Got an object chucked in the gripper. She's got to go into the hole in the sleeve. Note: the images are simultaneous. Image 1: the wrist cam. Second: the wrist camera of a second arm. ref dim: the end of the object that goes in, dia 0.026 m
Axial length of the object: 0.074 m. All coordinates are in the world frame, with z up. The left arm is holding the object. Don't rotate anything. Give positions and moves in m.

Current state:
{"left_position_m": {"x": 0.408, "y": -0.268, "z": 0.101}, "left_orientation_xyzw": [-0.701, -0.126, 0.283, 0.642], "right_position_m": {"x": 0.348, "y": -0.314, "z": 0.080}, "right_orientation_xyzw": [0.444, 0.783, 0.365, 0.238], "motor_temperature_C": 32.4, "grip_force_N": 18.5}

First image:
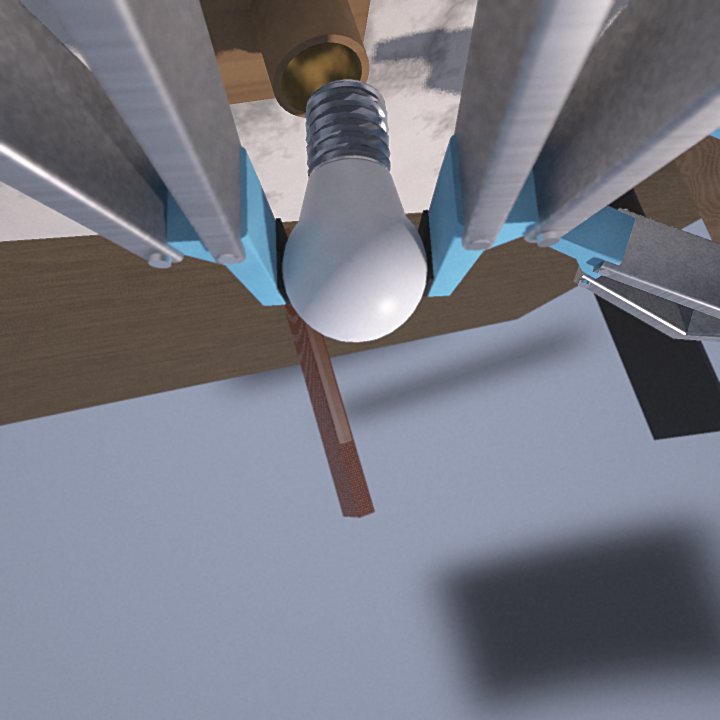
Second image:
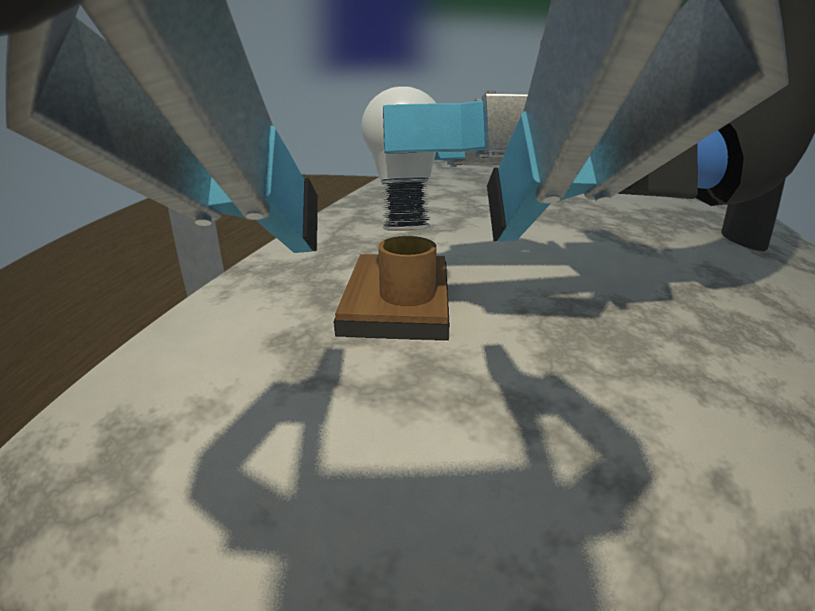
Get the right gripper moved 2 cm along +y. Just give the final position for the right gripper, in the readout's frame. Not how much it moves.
{"x": 0.348, "y": -0.294, "z": 0.080}
